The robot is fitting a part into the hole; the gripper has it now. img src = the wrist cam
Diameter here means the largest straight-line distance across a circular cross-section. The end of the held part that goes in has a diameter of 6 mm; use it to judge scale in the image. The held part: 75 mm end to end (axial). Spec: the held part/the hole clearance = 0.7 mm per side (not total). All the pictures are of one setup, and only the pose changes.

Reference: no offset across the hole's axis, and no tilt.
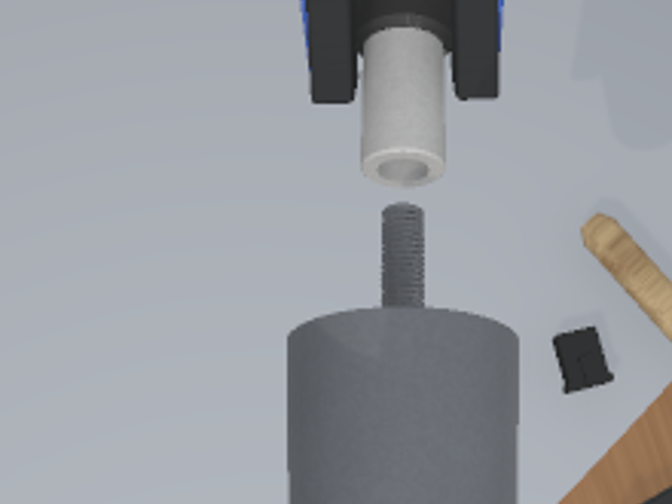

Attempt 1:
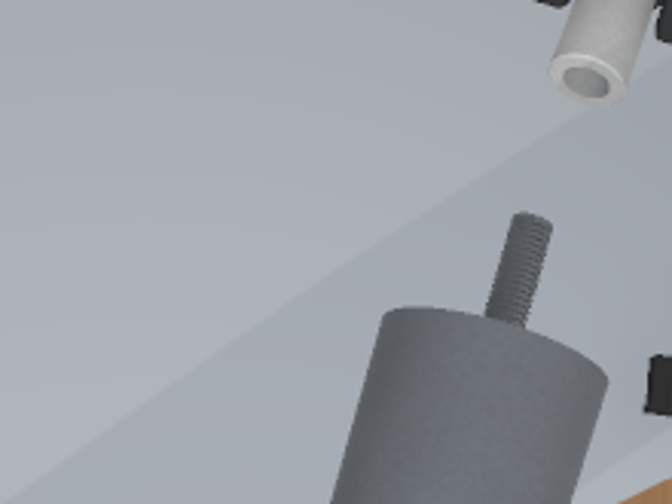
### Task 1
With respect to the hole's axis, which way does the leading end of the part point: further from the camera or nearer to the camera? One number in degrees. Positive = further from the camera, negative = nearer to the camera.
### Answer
-6
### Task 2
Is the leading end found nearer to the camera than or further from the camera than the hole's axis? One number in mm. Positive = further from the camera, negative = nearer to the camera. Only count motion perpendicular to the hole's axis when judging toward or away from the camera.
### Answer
-1
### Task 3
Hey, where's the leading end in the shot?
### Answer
(533, 222)
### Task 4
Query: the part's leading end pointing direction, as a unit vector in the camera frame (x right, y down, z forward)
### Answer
[0.29, -0.91, 0.28]

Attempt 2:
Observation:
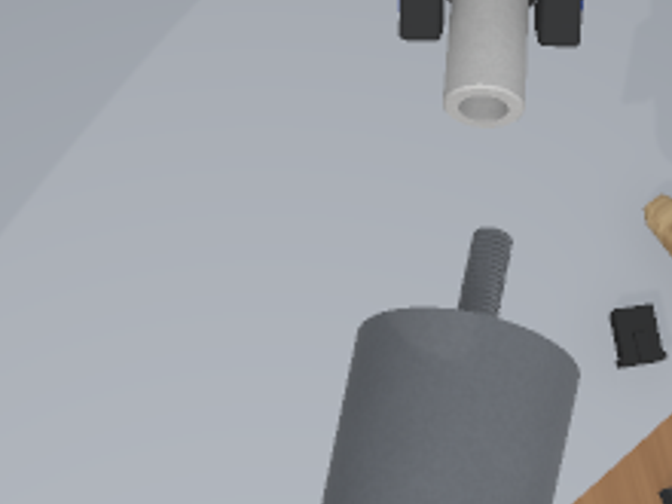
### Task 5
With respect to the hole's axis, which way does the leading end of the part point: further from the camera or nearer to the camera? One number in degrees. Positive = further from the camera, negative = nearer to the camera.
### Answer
6
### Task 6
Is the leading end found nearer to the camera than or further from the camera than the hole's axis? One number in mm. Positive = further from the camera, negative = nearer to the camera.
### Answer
5
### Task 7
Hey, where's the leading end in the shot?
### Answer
(493, 237)
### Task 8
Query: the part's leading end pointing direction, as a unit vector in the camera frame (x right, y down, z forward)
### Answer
[0.21, -0.89, 0.41]

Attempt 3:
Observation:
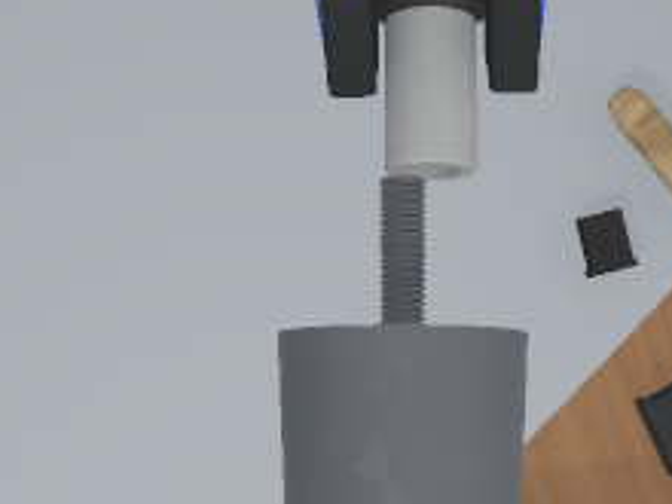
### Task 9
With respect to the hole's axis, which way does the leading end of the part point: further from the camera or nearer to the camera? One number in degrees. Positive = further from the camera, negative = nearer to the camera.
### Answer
1
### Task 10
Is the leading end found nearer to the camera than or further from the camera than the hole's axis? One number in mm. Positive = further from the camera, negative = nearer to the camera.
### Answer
-3
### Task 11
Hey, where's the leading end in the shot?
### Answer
(403, 179)
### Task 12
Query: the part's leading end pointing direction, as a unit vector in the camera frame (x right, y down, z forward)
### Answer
[0.00, -1.00, 0.09]

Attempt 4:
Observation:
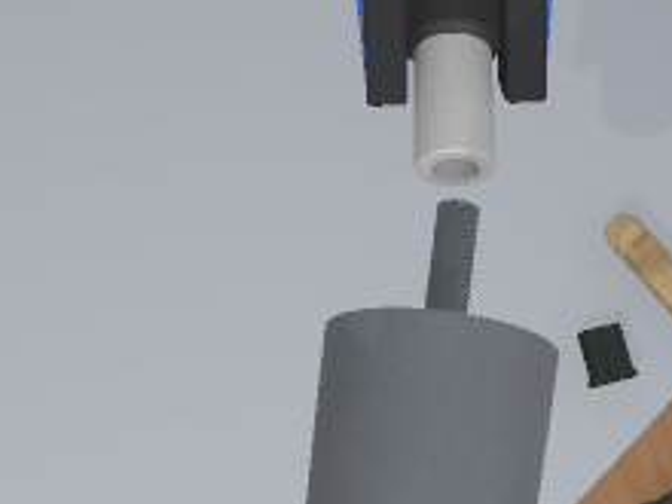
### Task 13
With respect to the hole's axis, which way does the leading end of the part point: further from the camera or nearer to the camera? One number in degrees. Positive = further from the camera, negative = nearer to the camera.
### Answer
-2
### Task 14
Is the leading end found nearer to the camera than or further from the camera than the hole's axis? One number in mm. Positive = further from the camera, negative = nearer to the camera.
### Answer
-9
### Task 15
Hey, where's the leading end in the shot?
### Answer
(458, 207)
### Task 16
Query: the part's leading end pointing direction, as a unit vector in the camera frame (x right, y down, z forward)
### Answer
[0.13, -0.95, 0.29]

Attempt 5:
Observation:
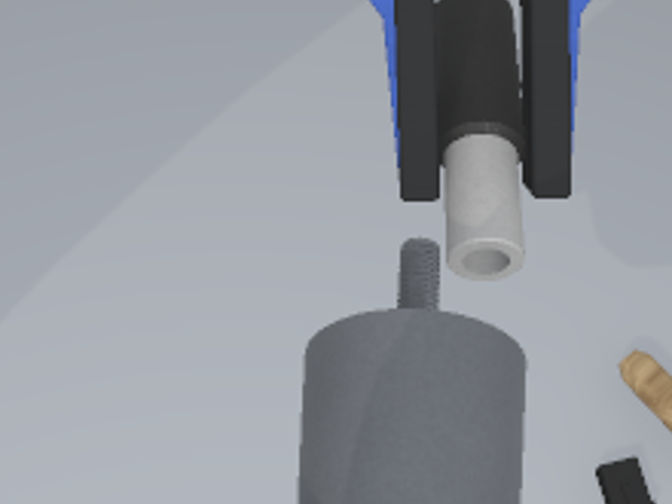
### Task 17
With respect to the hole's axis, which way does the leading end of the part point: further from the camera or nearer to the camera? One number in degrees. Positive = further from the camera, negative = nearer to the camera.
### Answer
0
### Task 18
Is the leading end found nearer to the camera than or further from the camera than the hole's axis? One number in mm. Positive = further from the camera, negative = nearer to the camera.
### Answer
-6
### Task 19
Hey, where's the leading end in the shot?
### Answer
(420, 247)
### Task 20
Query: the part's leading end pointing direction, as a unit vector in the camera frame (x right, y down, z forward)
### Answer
[0.04, -0.86, 0.50]

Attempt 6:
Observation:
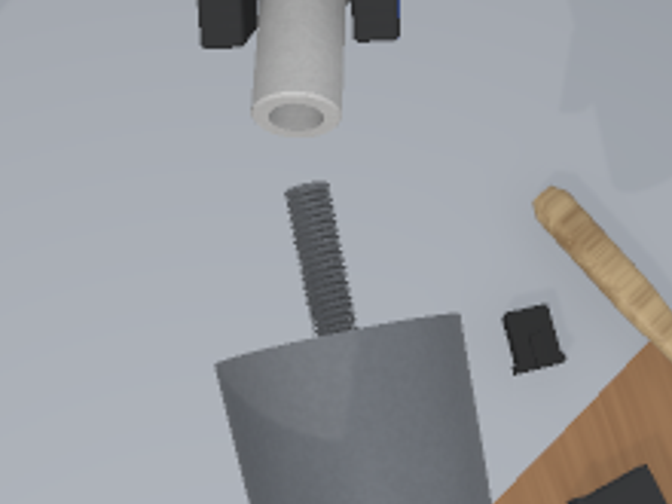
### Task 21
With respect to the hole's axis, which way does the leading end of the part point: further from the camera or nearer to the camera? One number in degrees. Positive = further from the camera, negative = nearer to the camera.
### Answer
-14
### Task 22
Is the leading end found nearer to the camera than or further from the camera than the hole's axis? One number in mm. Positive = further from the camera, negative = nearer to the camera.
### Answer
-3
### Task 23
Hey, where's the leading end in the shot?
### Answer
(306, 187)
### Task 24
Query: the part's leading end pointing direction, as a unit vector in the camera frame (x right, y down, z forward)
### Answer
[-0.21, -0.98, 0.07]

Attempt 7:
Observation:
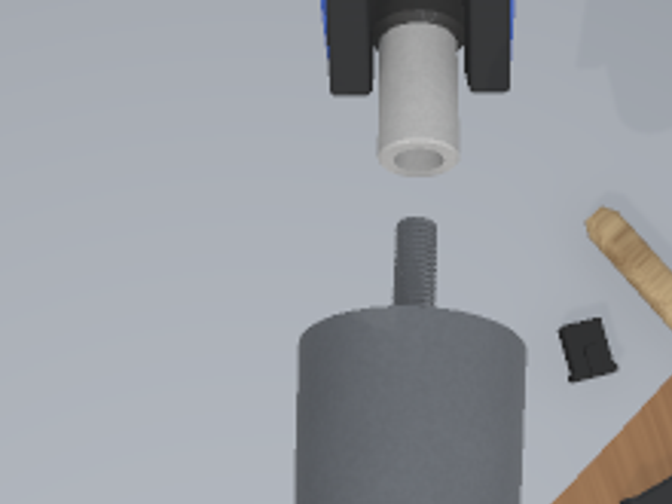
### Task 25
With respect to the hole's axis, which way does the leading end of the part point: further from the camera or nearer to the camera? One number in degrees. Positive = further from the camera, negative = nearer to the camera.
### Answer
5
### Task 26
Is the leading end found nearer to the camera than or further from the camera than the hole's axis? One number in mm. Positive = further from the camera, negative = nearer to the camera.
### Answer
0
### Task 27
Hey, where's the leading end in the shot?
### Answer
(416, 225)
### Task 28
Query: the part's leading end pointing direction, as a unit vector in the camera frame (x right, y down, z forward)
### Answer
[0.03, -0.91, 0.41]
